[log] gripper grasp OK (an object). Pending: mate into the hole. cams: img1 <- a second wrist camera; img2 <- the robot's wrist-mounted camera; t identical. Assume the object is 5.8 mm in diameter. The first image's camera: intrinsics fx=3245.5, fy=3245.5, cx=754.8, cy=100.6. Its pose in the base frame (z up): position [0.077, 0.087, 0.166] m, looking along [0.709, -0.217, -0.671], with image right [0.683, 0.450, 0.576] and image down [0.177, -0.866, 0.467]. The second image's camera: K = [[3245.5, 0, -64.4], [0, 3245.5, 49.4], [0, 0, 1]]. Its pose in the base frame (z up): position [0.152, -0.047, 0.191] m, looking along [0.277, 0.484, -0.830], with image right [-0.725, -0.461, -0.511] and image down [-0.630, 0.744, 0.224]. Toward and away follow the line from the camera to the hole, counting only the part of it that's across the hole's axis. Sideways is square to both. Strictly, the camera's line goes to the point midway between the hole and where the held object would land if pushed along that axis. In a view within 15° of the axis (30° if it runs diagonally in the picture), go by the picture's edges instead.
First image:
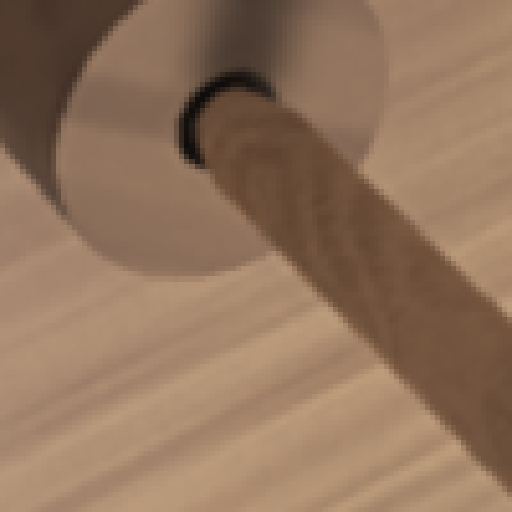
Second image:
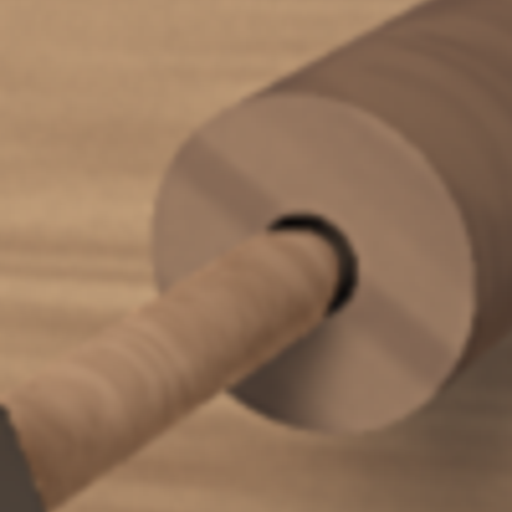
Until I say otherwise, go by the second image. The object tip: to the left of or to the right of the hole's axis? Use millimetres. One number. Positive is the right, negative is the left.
0.0

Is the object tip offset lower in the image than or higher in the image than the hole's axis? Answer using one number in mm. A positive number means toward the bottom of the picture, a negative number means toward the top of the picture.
0.0

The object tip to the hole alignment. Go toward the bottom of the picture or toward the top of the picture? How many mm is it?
0.0 mm

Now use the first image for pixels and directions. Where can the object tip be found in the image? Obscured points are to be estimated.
(229, 122)

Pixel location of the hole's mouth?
(227, 120)

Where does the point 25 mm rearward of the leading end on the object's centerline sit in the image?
(478, 373)

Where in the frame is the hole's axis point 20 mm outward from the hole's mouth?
(422, 317)

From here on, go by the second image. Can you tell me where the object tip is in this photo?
(306, 266)

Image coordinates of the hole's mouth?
(308, 265)

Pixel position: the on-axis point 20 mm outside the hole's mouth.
(138, 379)

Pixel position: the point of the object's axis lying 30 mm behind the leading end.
(37, 446)

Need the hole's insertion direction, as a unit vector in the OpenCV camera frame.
[0.51, -0.22, 0.83]

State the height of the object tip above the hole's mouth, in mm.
0.2 mm

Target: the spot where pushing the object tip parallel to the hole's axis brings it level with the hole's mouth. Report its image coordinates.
(307, 265)

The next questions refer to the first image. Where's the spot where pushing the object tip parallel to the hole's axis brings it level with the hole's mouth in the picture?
(228, 120)
